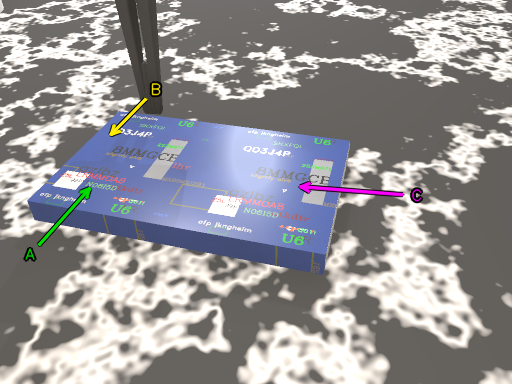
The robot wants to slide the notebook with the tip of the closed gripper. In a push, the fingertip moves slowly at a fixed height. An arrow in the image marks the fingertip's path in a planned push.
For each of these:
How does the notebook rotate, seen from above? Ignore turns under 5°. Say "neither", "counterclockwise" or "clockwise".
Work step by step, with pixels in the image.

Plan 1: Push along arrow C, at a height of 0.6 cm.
Center of mass: [202, 177]
Path: [402, 194] to [301, 186]
Looking along the push, its line passes 0.1 cm left of the center of mass.
That leaves almost no lever to turn it.
Answer: neither
